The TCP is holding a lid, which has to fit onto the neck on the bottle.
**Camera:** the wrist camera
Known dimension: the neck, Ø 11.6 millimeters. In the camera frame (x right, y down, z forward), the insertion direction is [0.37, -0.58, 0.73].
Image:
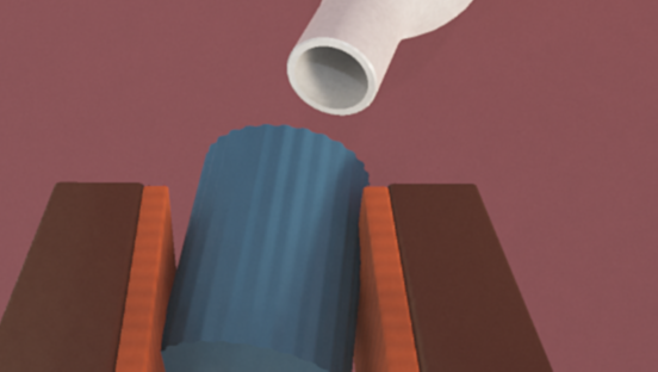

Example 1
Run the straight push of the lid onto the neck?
No. Swing the lid's rear end 15 degrees left and 8 degrees toward the camera, pivoting on its leading end. Move the lid 1.5 mm away from the camera. Then slide it straight on.

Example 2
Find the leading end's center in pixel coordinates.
(286, 174)

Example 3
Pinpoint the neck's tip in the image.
(330, 78)

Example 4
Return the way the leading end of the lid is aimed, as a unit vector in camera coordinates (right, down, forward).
[0.17, -0.76, 0.62]

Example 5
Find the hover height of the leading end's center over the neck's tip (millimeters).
19.0 mm

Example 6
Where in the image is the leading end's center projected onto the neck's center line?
(277, 180)

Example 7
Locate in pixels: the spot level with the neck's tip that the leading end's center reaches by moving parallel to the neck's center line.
(339, 72)

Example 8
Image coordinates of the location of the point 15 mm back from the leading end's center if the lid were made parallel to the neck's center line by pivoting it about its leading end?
(230, 283)

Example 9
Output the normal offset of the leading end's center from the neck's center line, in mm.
1.6 mm
